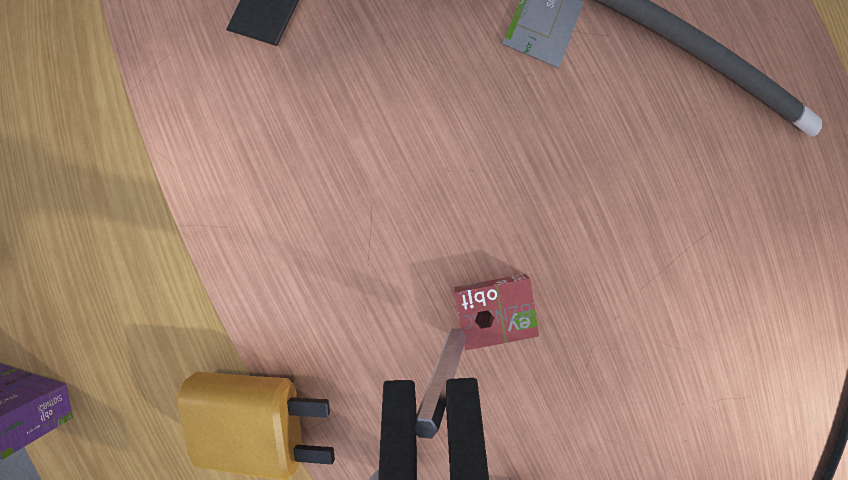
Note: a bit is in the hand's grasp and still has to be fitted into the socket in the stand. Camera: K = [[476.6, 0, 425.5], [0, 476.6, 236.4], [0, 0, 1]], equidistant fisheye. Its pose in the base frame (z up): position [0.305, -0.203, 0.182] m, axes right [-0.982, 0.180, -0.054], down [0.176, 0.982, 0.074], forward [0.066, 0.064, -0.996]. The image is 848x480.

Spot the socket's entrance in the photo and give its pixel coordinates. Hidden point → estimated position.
(484, 319)
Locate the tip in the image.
(456, 335)
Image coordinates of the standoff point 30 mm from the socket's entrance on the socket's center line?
(491, 343)
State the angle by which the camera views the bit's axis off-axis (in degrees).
25 degrees
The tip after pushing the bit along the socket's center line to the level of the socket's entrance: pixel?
(456, 333)
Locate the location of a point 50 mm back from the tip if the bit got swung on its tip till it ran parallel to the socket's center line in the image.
(458, 387)
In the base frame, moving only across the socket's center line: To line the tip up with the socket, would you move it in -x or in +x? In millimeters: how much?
-x, 11.0 mm
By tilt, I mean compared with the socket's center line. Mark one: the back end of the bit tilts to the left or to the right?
left
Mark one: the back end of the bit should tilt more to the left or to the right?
right
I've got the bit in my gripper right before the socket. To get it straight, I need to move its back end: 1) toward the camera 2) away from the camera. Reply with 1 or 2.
1
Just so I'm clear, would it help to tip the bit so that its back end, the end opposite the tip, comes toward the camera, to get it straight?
Yes
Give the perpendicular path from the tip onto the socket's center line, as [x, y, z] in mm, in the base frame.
[-11.0, -3.5, 0.0]
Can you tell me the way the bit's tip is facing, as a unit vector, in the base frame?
[-0.16, -0.11, -0.98]
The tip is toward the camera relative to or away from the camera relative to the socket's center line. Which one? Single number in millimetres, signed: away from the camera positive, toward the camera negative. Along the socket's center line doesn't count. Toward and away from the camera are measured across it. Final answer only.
3.7
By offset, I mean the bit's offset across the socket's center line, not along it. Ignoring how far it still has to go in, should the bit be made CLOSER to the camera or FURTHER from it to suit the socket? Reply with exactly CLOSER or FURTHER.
CLOSER
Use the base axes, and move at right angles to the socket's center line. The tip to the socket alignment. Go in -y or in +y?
-y
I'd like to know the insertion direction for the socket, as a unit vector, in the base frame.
[0.00, 0.00, -1.00]
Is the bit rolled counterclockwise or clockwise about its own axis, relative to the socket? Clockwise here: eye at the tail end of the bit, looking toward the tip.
Clockwise
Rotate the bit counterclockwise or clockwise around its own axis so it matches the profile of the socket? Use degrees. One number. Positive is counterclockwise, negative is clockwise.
10
